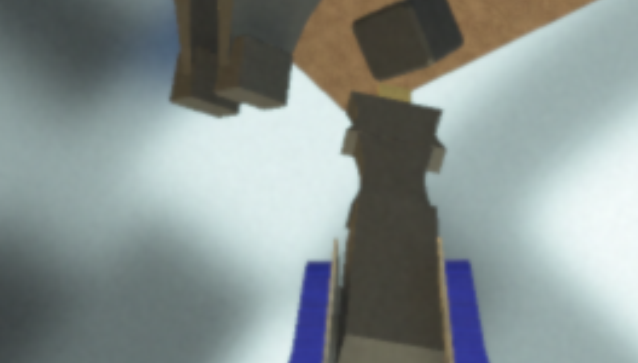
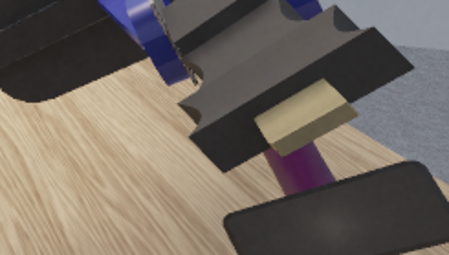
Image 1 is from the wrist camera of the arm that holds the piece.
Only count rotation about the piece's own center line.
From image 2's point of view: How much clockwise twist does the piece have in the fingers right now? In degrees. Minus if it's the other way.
-13

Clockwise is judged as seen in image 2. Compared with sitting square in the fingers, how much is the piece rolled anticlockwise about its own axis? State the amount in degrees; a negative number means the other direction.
13

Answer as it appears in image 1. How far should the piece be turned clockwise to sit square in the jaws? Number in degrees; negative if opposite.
-13

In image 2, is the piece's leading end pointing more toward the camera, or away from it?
toward

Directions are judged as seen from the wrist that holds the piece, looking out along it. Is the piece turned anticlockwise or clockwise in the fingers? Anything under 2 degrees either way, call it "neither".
clockwise
